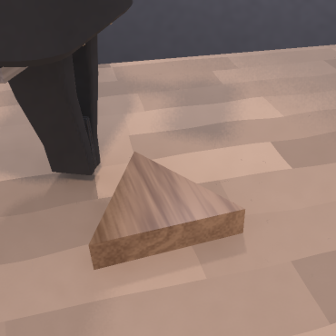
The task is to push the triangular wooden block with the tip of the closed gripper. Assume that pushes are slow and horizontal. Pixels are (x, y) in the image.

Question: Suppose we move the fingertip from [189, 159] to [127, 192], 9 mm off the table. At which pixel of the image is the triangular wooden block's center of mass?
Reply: [157, 208]

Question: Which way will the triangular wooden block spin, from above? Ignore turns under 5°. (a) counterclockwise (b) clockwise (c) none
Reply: a
